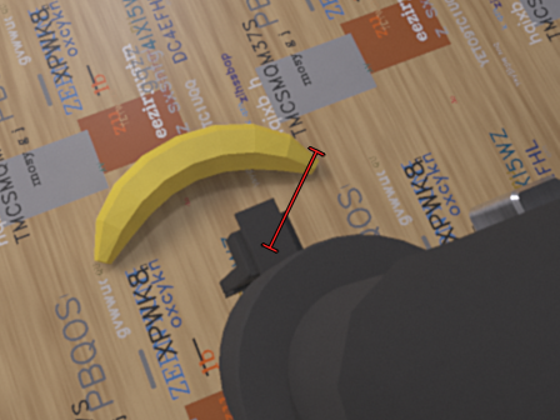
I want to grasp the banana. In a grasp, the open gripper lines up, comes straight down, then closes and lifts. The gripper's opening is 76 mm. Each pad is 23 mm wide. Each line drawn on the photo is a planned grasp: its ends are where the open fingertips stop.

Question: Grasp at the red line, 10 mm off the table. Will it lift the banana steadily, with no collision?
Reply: No
